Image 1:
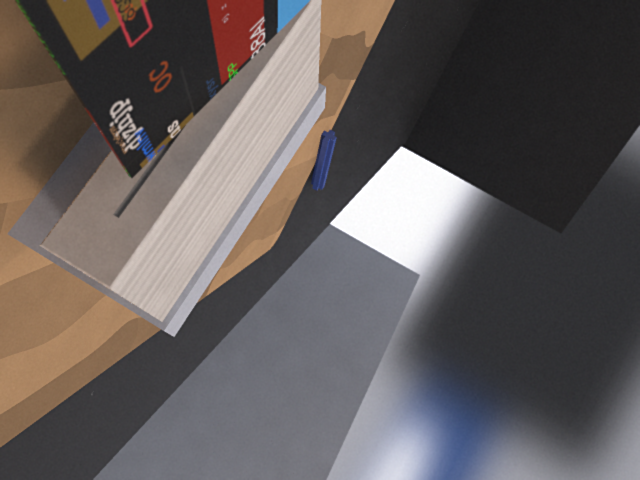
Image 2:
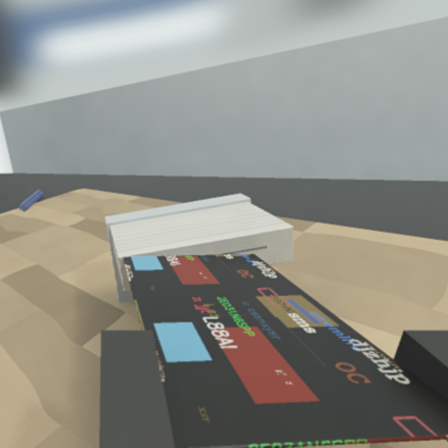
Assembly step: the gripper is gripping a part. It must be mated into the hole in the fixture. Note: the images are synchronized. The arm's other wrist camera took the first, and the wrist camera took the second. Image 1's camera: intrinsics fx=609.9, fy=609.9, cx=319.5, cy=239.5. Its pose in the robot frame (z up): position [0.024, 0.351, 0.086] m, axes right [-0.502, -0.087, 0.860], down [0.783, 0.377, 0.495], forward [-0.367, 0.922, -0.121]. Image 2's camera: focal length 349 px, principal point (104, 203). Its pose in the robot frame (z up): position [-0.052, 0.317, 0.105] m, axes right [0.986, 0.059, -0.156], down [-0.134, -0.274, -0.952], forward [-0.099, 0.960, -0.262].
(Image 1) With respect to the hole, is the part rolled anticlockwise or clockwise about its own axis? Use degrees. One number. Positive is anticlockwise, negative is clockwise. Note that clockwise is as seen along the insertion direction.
-9
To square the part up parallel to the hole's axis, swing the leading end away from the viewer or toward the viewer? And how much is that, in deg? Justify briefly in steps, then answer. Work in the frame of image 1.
If it were straight, the part would be seen about 31° from end-on
It's seen about 30° from end-on
Its rear end leans 31 - 30 = 1° toward the viewer, so its leading end points away from the viewer
Answer: Toward, 1°
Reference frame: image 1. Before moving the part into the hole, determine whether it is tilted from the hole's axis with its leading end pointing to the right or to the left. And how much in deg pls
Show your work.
Leading end at (230, 77)
20 mm back along its center line: (221, 13)
If it were straight, that would be at (215, 11)
The difference has a component of 5.1 px to the right
At about 6.24 px/mm, that's 5.1 / 6.24 = 0.8 mm
Its rear end leans asin(0.8 / 20) = 2° that way, so its leading end points to the left
Answer: Left, 2°
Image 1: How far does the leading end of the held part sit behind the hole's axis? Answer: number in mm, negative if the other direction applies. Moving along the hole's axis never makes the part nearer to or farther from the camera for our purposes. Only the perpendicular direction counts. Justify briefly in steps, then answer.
Image 1: leading end at (230, 77), hole at (198, 101)
Image 2: leading end at (188, 256), hole at (203, 258)
Let g be the gap along the axis, d the offset away from image 1's camera, and s the offset to the right in image 1
s ≈ 7.1 mm
In image 1 it looks 2.5 mm out along the axis: 0.5 g + 0.86 d - 0.05 s = 2.5
In image 2 it looks -3.9 mm across the axis (right is positive): -0.96 d - 0.28 s = -3.9
Solving: g = 2.3 mm, d = 2.0 mm
Answer: 2.0
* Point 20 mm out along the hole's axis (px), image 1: (177, 41)
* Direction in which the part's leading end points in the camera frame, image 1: [-0.07, 0.26, 0.96]
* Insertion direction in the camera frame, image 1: [-0.02, 0.27, 0.96]
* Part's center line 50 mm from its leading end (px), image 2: (242, 323)
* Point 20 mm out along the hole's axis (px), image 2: (222, 281)
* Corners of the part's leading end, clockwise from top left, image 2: (125, 256), (250, 253), (250, 255), (125, 258)
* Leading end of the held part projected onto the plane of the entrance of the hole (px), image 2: (187, 253)
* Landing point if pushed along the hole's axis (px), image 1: (231, 84)
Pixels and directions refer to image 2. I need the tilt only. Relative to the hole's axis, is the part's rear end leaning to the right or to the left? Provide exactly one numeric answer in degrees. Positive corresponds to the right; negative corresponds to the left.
-1
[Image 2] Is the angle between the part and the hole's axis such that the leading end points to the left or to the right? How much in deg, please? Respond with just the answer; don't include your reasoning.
Right, 1°
